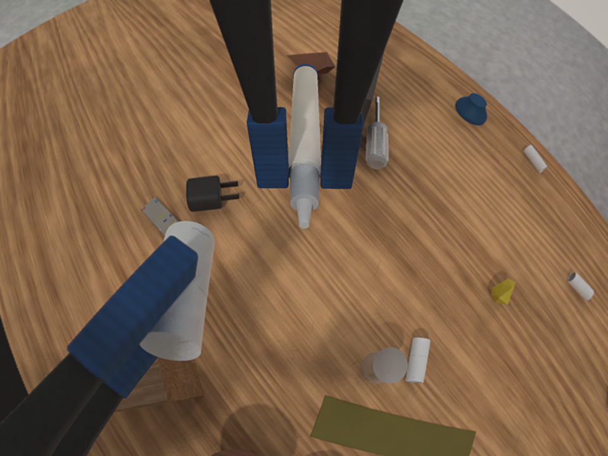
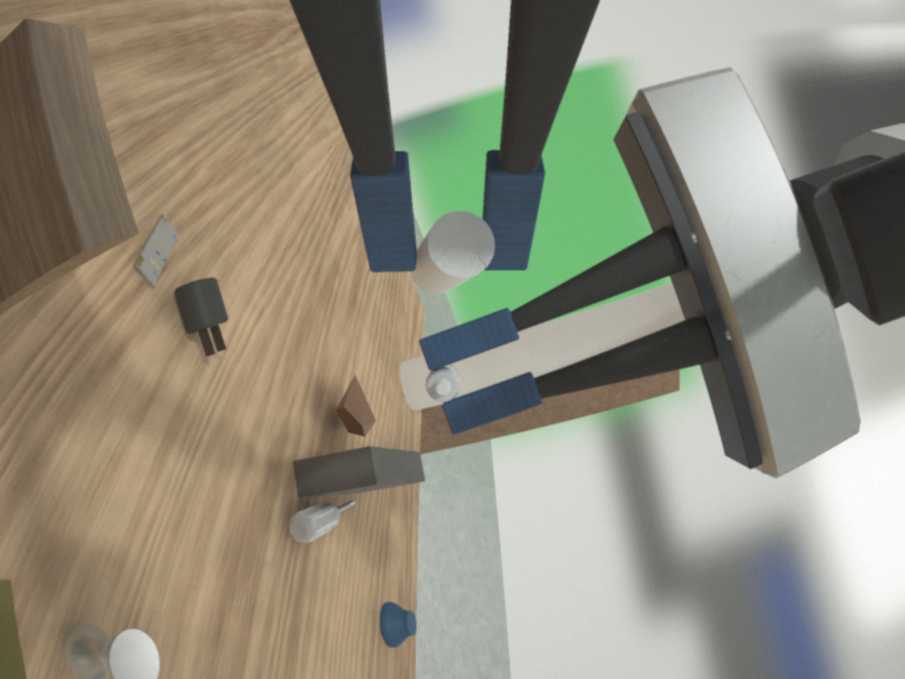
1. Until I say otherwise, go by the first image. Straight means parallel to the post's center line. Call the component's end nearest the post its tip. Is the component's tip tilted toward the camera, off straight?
No.
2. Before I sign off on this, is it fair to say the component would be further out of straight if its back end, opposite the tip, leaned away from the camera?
No
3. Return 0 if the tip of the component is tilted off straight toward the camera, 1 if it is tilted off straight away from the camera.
1
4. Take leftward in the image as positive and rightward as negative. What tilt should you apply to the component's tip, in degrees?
-3°
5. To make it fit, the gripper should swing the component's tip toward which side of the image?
Right
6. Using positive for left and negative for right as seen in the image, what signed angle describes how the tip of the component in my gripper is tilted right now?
3°
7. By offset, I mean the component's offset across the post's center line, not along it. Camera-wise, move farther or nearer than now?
Farther
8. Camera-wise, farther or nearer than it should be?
Nearer
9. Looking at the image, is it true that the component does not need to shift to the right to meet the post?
No
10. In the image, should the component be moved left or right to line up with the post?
Right
